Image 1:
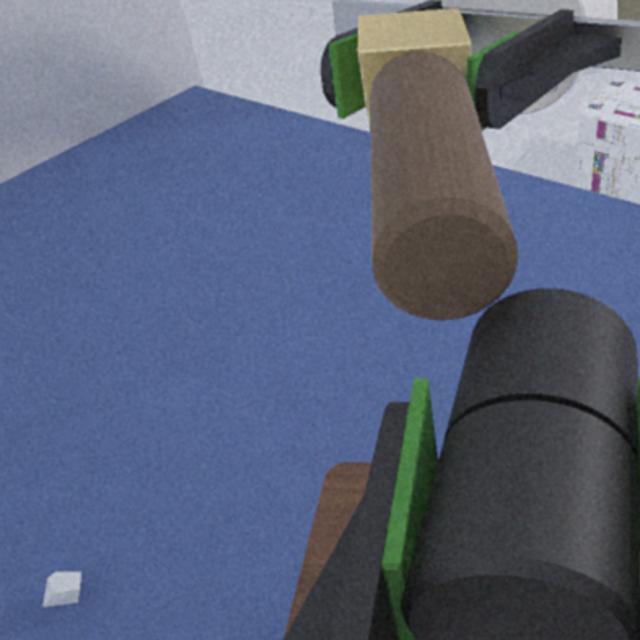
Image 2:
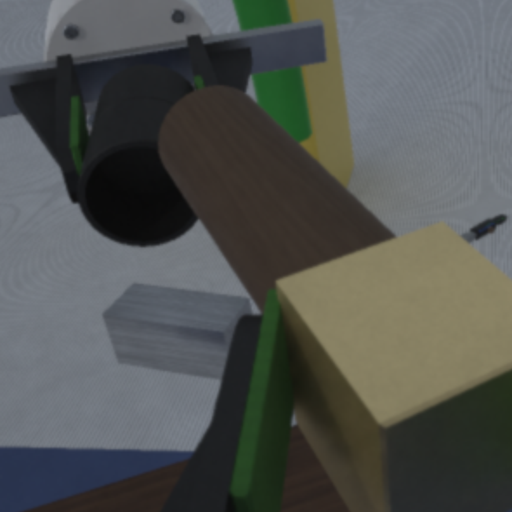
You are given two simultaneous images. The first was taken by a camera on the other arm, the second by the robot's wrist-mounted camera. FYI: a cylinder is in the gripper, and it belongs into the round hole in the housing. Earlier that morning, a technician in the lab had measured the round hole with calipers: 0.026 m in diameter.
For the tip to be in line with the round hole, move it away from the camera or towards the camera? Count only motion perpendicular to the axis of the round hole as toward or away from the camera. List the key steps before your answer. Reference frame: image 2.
Image 2: tip at (211, 135), round hole at (142, 195)
Image 1: tip at (447, 269), round hole at (552, 354)
Let g be the gap along the axis, d the offset away from image 2's camera, and s the offset to the right in image 2
s ≈ 15.3 mm
In image 2 it looks -15.2 mm out along the axis: 0.5 g + 0.87 d - 0.07 s = -15.2
In image 1 it looks 12.0 mm out along the axis: 0.67 g - 0.72 d - 0.2 s = 12.0
Solving: g = 3.1 mm, d = -18.0 mm
=> away
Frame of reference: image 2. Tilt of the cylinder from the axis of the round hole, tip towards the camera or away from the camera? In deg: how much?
away, 3°
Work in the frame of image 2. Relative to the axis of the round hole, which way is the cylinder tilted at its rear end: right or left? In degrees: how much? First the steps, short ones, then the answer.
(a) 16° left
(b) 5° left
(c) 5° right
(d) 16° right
Tip at (211, 135)
50 mm back along its center line: (298, 239)
If it were straight, that would be at (219, 257)
The difference has a component of 79.3 px right
At about 5.65 px/mm, that's 79.3 / 5.65 = 14.0 mm
Its rear end leans asin(14.0 / 50) = 16° that way, so its tip points left
=> d
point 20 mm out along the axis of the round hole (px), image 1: (561, 287)
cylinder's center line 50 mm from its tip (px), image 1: (427, 144)
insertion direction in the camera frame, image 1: [-0.13, 0.61, -0.78]
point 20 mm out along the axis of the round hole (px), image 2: (138, 241)
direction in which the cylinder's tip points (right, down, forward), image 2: [-0.48, -0.43, 0.77]
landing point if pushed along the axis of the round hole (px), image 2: (210, 129)
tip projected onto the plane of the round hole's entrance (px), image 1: (443, 280)
